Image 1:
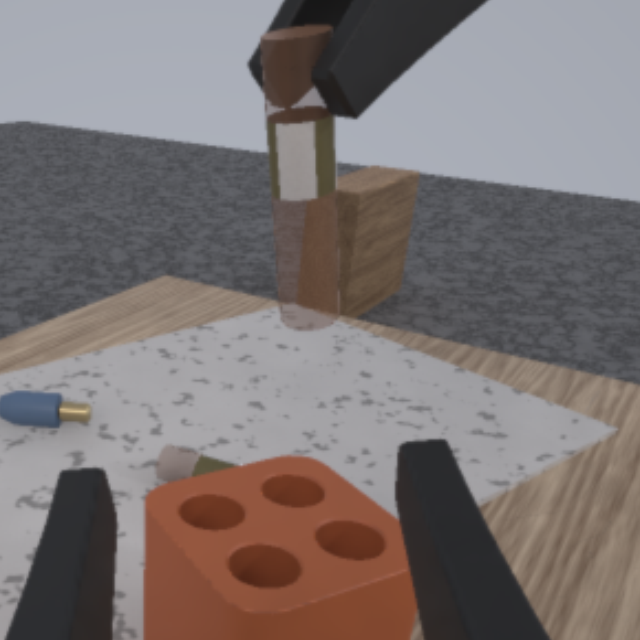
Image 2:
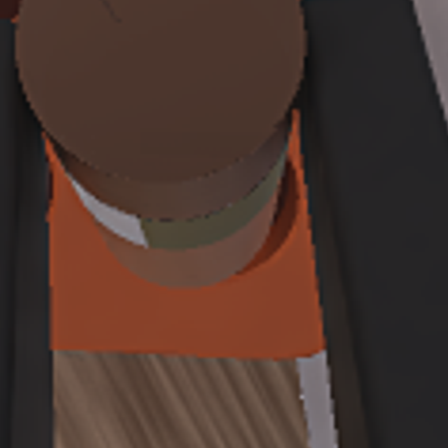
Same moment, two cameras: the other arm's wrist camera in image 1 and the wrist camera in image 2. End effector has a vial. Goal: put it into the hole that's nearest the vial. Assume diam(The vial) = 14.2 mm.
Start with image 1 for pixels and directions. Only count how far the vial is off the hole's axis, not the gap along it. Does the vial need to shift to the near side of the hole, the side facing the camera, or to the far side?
far
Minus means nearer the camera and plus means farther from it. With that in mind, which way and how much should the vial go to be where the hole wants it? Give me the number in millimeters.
+3.7 mm
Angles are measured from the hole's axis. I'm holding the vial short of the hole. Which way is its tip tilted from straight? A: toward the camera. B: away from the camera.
B
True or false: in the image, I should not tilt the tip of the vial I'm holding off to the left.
False
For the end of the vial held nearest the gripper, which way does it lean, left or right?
left
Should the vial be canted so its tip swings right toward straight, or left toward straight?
Left
